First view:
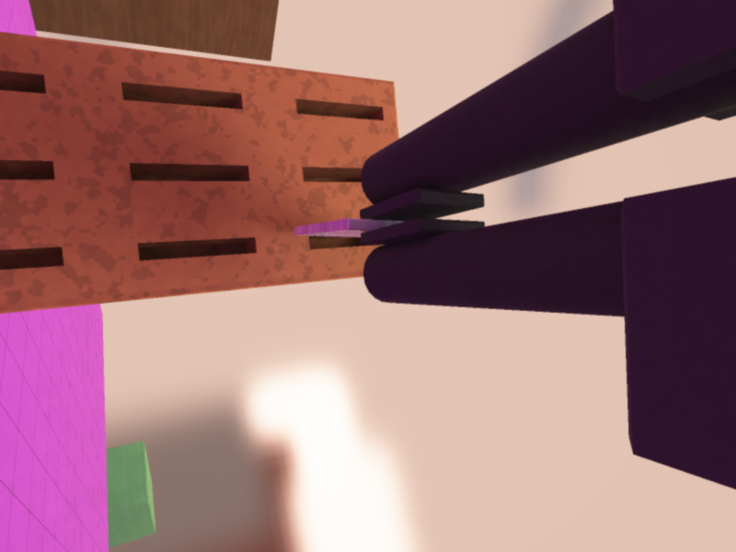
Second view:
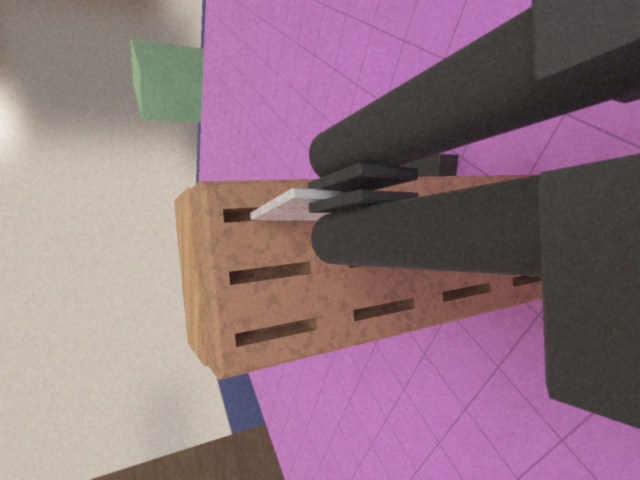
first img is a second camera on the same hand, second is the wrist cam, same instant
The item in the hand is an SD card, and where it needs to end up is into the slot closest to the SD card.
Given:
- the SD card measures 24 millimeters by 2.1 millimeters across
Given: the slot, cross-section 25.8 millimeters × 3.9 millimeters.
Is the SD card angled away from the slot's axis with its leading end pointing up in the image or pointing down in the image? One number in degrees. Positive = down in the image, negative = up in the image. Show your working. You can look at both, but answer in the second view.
Leading end at [290, 216]
10 mm back along its center line: [303, 211]
If it were straight, that would be at [304, 214]
The difference has a component of 2.8 px up in the image
At about 3.67 px/mm, that's 2.8 / 3.67 = 0.8 mm
Its tail end leans asin(0.8 / 10) = 5° that way, so its leading end points down in the image
Answer: 5
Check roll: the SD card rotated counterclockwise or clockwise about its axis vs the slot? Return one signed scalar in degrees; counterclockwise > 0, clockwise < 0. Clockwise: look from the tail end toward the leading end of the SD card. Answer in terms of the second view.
-4
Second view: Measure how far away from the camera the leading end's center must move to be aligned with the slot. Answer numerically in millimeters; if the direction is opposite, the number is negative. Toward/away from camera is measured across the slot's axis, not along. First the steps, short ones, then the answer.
The second view: leading end at [290, 216], slot at [266, 213]
The first view: leading end at [338, 232], slot at [353, 239]
Let g be the gap along the axis, d the offset away from the second view's camera, and s the offset downward in the second view
s ≈ 2.6 mm
In the second view it looks 6.3 mm out along the axis: 0.34 g + 0.94 d - 0.03 s = 6.3
In the first view it looks -3.4 mm out along the axis: 0.43 g - 0.91 d = -3.4
Solving: g = 3.7 mm, d = 5.5 mm
Answer: -5.5
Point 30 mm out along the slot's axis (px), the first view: [411, 225]
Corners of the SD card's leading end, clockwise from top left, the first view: [294, 226], [379, 230], [379, 237], [294, 235]
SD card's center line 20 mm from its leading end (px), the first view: [374, 229]
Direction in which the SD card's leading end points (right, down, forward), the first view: [-0.47, -0.05, 0.88]
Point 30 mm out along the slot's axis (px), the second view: [310, 201]
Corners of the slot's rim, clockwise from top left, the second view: [222, 209], [305, 204], [306, 217], [224, 222]
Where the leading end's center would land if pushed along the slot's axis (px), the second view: [285, 217]
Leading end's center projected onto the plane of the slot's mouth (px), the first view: [333, 234]
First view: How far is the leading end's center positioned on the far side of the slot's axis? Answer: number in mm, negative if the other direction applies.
-5.4
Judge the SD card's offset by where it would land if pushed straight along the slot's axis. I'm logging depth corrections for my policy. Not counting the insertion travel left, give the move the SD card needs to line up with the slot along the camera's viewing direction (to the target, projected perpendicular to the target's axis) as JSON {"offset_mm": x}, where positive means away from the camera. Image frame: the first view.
{"offset_mm": 5.4}
